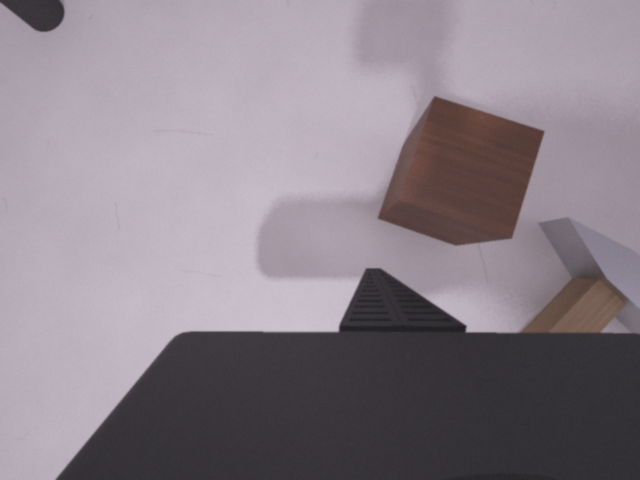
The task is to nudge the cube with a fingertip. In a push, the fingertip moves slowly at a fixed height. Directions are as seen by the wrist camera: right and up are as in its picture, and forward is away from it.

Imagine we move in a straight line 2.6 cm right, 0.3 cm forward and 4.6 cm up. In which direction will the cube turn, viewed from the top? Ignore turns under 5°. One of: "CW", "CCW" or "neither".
CW
